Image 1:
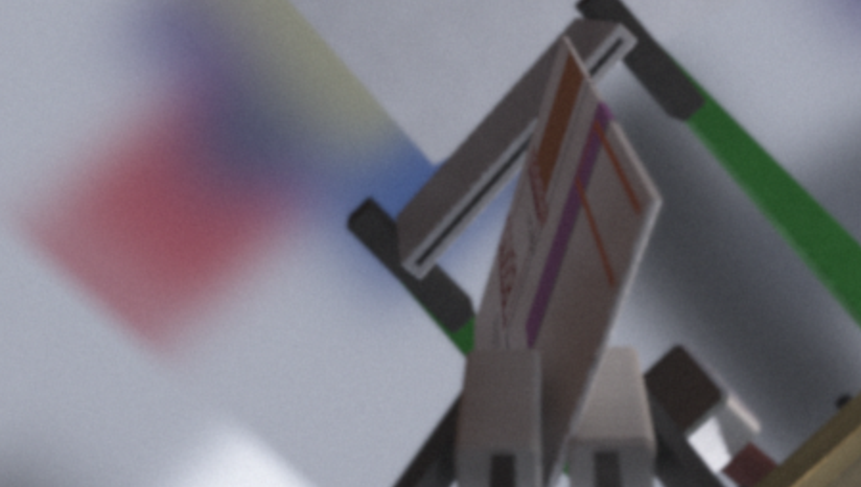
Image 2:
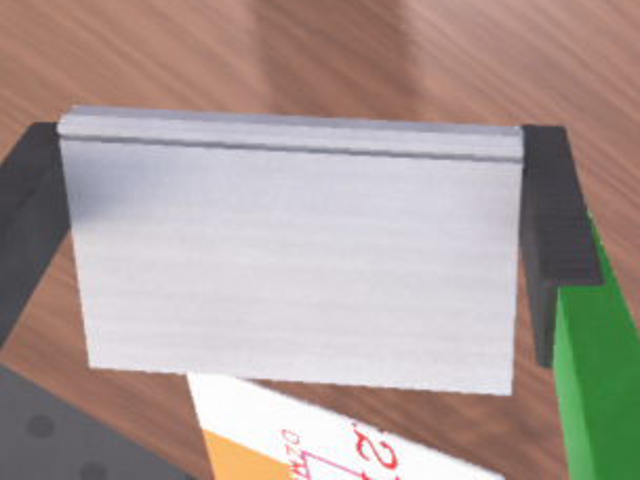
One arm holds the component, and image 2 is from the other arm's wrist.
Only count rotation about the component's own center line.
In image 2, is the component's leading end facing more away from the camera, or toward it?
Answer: Toward
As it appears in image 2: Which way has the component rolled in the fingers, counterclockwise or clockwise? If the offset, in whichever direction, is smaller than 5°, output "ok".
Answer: Counterclockwise
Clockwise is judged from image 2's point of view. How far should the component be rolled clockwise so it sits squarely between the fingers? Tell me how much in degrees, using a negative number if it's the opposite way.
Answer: +19
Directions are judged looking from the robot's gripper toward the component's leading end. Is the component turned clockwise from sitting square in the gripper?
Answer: Yes
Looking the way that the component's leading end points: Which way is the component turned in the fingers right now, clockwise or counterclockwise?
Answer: Clockwise
